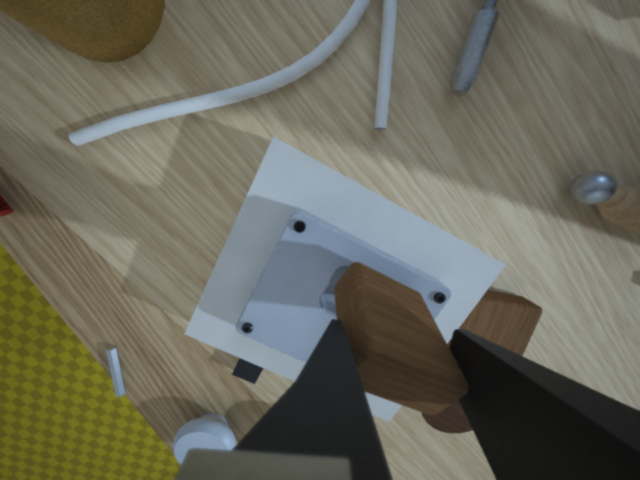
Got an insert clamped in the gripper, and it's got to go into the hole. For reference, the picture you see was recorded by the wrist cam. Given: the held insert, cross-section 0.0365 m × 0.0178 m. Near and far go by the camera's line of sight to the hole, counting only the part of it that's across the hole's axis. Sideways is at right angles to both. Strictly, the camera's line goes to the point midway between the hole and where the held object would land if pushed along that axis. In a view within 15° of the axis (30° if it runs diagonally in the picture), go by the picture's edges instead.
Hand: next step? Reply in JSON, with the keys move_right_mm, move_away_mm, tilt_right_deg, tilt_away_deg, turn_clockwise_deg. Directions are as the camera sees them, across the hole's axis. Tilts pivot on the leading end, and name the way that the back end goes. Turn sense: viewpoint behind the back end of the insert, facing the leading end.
{"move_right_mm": -6.3, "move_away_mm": 6.8, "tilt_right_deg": 6, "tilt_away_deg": -13, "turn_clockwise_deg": -2}

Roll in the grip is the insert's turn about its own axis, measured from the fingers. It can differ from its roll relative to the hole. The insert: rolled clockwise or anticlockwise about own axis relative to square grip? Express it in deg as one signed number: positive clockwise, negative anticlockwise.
25
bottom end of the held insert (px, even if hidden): (377,290)
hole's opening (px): (368,304)
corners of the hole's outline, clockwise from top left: (340,264), (419,303), (393,341), (316,305)
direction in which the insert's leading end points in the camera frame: [0.00, -0.48, 0.88]
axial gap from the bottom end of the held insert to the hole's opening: 4.0 mm
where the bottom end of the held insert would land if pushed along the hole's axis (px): (375,287)
